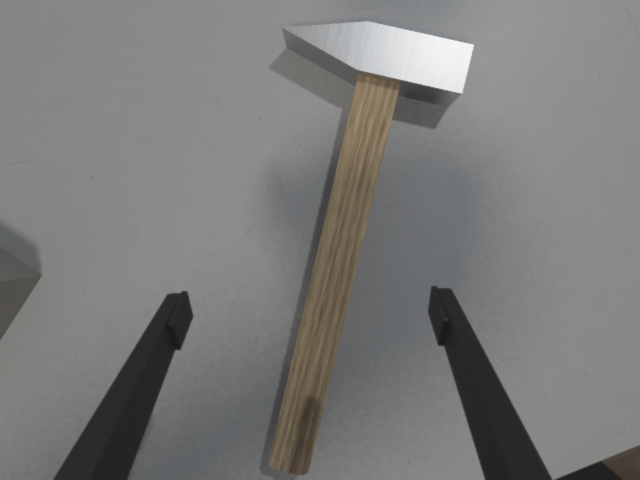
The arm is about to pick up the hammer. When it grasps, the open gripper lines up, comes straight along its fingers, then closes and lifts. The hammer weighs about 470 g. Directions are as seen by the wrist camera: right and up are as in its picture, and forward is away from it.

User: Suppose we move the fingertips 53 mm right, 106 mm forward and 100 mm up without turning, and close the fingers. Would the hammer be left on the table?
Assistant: No
